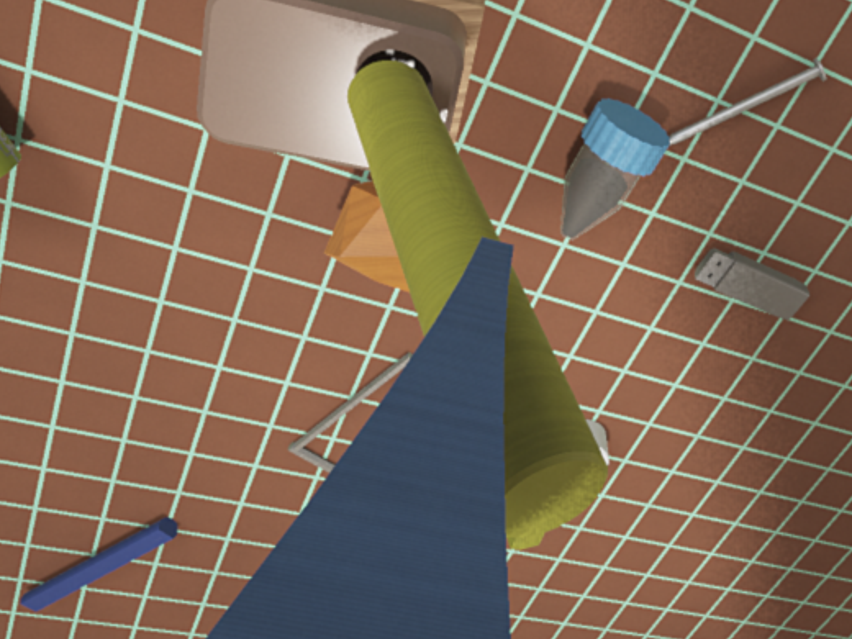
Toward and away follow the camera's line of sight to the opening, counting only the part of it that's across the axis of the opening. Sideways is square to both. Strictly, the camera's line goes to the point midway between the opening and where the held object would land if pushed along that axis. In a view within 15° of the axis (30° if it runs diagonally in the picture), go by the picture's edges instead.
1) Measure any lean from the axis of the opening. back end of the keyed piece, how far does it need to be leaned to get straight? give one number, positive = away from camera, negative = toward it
-6°

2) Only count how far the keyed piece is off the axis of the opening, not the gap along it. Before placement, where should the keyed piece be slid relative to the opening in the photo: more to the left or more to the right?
It should be slid more to the right.

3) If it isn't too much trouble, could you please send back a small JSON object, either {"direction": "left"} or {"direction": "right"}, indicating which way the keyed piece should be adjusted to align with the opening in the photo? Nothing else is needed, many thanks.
{"direction": "right"}

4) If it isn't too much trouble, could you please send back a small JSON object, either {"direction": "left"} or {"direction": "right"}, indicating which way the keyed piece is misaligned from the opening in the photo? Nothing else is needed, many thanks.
{"direction": "left"}

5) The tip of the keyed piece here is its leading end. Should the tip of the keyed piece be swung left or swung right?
It should be swung right.

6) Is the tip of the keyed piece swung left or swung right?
It's swung left.

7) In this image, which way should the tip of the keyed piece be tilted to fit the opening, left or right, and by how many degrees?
Right, 20 degrees
